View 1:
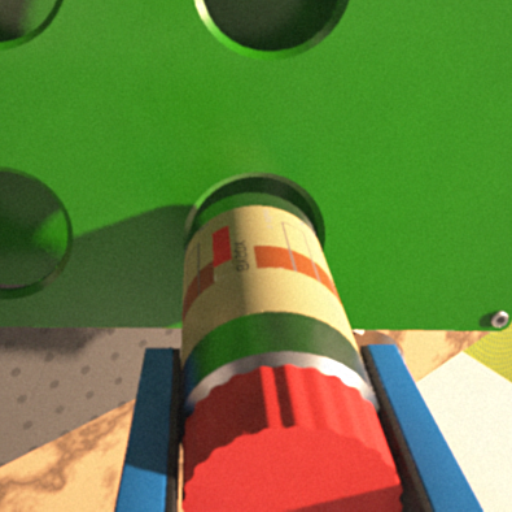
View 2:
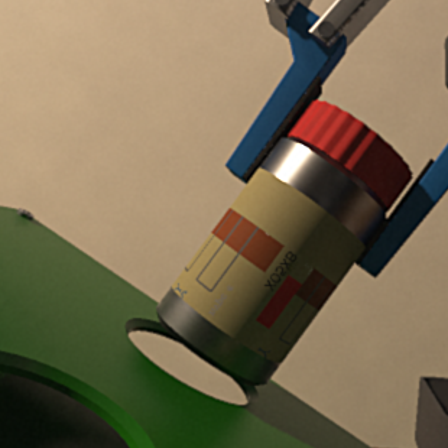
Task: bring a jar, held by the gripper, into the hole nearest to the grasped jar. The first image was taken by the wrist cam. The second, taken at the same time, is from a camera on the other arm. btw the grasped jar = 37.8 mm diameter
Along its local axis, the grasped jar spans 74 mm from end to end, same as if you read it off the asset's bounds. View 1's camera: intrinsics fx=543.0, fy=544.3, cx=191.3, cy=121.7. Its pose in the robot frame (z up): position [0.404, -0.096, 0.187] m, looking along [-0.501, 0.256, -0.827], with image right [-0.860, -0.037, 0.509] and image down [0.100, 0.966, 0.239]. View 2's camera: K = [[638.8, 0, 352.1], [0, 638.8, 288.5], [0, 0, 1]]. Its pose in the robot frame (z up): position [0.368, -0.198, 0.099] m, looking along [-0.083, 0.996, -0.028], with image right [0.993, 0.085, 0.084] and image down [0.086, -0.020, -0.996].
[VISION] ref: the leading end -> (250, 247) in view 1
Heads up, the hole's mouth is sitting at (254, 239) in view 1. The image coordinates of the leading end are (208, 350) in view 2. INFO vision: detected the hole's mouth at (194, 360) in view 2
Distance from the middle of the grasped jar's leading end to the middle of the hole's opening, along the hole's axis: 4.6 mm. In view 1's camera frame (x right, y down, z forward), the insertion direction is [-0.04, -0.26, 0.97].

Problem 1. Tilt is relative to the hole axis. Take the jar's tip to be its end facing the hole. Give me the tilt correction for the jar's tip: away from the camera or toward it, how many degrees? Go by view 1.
Away from the camera, 5°
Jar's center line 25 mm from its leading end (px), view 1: (259, 304)
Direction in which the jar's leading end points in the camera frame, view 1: [0.01, -0.35, 0.94]
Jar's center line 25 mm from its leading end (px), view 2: (261, 279)
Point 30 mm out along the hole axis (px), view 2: (251, 271)
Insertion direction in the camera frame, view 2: [-0.55, 0.83, 0.06]
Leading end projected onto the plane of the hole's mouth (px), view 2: (200, 363)
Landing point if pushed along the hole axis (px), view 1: (247, 240)
